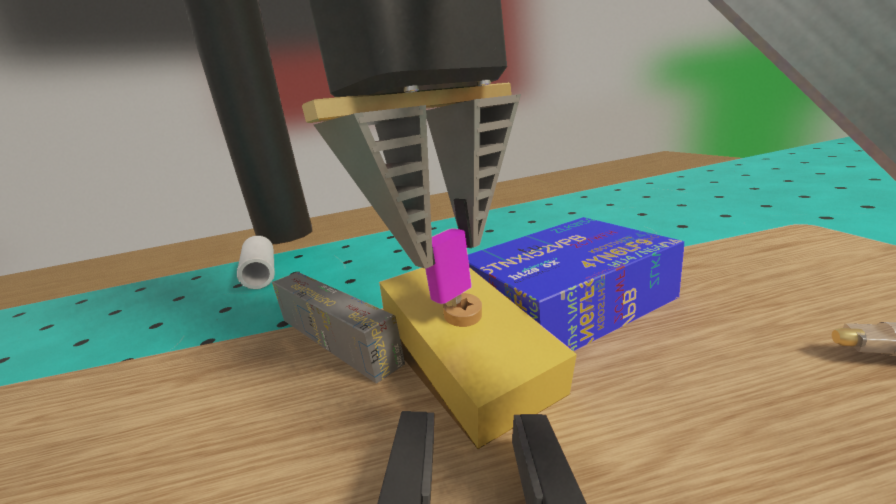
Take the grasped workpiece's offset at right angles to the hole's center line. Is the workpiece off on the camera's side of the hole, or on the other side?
the camera's side
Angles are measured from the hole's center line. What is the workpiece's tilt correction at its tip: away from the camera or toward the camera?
The tip needs 6° away from the camera.
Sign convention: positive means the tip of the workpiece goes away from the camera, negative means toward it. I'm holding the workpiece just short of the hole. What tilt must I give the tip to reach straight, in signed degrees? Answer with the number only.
6
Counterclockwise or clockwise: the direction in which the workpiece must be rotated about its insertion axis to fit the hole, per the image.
clockwise
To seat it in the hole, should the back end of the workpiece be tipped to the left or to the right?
right
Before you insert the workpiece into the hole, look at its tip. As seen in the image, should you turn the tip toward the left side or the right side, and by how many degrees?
The left side, 6 degrees
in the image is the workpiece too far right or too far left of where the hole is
too far left
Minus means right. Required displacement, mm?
-4.4 mm
